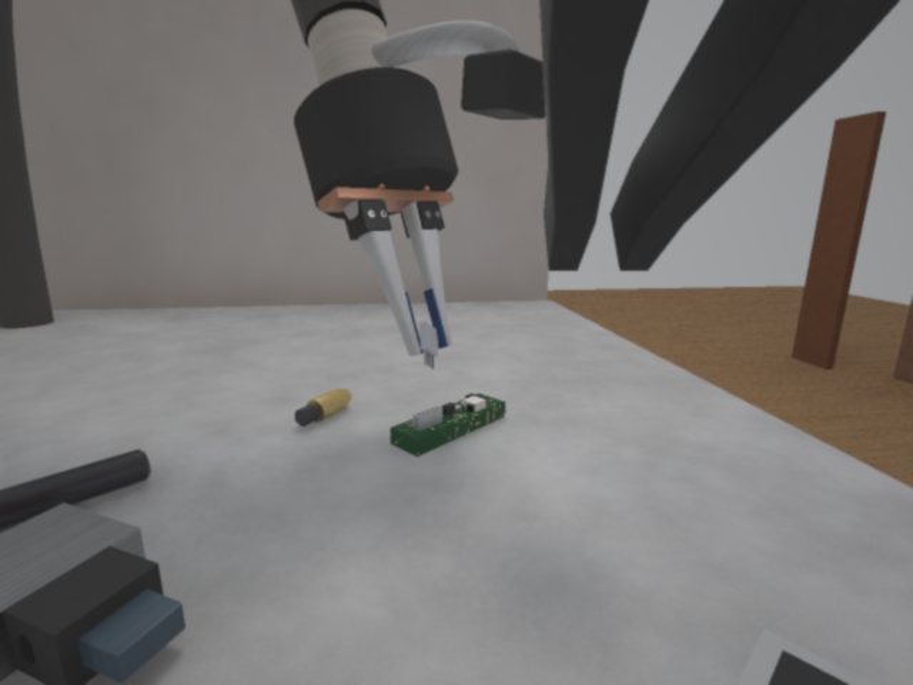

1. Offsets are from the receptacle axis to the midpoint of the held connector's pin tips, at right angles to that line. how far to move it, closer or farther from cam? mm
closer, 5 mm

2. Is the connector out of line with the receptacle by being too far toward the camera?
No

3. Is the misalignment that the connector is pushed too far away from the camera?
Yes

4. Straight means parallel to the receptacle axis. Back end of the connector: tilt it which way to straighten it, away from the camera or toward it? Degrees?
Toward the camera, 30°

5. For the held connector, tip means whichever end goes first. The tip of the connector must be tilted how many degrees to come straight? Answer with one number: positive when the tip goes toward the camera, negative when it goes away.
-30°

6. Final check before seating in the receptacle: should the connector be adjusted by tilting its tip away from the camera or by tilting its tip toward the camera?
It should be adjusted by tilting its tip 30° away from the camera.
